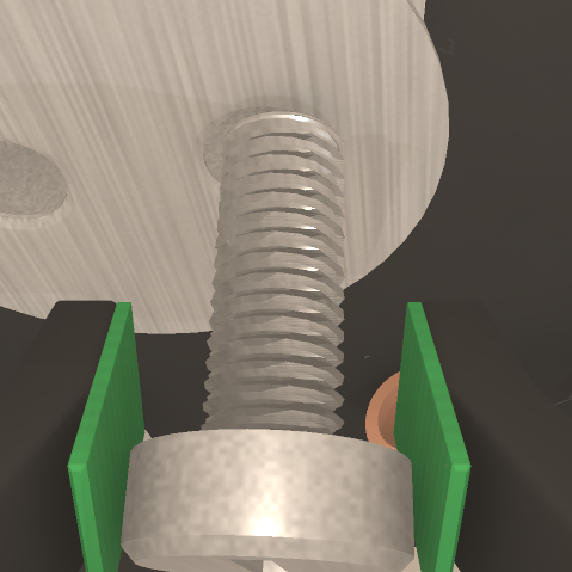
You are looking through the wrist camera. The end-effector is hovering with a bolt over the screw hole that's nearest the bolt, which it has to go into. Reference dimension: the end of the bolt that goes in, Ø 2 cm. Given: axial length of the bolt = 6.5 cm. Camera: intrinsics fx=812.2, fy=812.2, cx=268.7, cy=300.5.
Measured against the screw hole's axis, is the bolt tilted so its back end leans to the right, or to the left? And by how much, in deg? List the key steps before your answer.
Tip at (283, 144)
50 mm back along its center line: (271, 453)
If it were straight, that would be at (287, 429)
The difference has a component of 16.2 px to the left
At about 7.58 px/mm, that's 16.2 / 7.58 = 2.1 mm
Its back end leans asin(2.1 / 50) = 2° that way, so its tip points to the right
Answer: left, 2 degrees

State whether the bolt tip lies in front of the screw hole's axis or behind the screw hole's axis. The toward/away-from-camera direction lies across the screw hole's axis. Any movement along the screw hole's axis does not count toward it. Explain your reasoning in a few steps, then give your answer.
Tip at (283, 144), screw hole at (262, 160)
Gap along the axis ≈ 3.9 mm
Pushed straight in, it lands at (283, 127)
Its miss has a component of 33.1 px toward the viewer
Scale that way ≈ 4.29 px/mm
Offset = 33.1 / 4.29 = 7.7 mm
Answer: in front

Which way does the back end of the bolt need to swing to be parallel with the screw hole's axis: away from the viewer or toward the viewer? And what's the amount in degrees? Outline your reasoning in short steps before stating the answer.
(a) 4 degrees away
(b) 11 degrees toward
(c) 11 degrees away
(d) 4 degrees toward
Tip at (283, 144)
50 mm back along its center line: (271, 453)
If it were straight, that would be at (287, 429)
The difference has a component of 30.6 px away from the viewer
At about 3.16 px/mm, that's 30.6 / 3.16 = 9.7 mm
Its back end leans asin(9.7 / 50) = 11° that way, so its tip points toward the viewer
Answer: b

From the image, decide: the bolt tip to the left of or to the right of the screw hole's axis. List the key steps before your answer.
Tip at (283, 144), screw hole at (262, 160)
Gap along the axis ≈ 3.9 mm
Pushed straight in, it lands at (283, 127)
Its miss has a component of 20.7 px to the right
Scale that way ≈ 5.96 px/mm
Offset = 20.7 / 5.96 = 3.5 mm
Answer: right
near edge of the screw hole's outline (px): (262, 116)
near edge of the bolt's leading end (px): (283, 110)
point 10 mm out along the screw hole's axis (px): (262, 205)
